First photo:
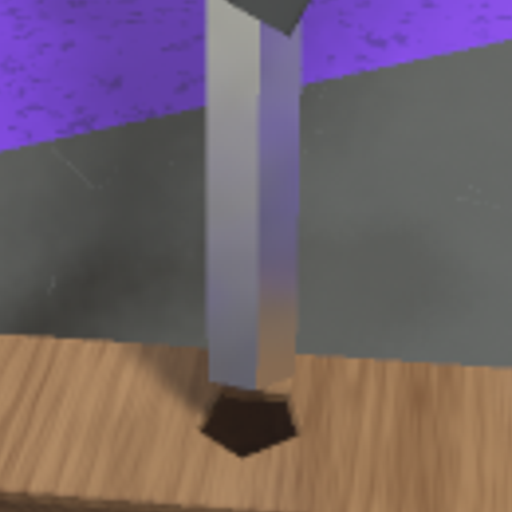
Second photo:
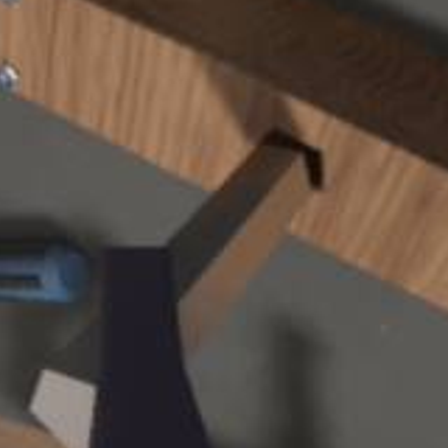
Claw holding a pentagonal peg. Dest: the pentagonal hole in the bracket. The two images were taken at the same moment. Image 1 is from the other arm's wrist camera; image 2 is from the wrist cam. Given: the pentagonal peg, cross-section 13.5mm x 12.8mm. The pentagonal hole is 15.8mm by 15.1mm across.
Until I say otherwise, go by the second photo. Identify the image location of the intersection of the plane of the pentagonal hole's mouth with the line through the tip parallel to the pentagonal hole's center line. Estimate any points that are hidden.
[291, 153]
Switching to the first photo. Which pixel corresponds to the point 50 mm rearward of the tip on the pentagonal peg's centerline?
[251, 47]
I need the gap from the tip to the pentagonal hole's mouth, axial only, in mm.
6.5 mm
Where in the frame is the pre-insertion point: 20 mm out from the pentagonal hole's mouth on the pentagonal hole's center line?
[245, 316]
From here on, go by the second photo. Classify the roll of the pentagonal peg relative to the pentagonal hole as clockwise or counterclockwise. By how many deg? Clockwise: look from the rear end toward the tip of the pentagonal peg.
counterclockwise, 16°
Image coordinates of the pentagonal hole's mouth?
[288, 164]
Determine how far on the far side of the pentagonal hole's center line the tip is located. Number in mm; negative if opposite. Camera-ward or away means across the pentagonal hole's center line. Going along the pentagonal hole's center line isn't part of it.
-3.1
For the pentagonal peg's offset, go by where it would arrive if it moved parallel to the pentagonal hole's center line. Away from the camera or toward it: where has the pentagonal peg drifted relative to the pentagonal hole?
Toward it
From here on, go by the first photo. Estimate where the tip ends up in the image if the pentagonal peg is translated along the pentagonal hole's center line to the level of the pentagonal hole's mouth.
[250, 404]
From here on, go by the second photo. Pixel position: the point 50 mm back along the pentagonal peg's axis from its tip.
[159, 318]
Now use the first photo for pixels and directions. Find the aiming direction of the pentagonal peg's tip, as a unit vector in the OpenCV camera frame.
[-0.02, 0.96, 0.28]
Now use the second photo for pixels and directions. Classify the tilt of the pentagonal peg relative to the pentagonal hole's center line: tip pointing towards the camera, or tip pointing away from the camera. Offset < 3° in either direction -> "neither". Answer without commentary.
away
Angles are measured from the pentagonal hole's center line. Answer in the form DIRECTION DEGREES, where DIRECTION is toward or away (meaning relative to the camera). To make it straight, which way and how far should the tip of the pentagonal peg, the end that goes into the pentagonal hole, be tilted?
toward 18
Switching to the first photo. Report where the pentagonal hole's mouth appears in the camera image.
[248, 417]
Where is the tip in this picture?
[250, 372]
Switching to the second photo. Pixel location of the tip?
[277, 176]
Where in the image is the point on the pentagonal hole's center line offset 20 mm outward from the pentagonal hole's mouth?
[243, 236]
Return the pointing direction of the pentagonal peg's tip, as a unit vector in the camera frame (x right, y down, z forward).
[0.48, -0.32, 0.82]
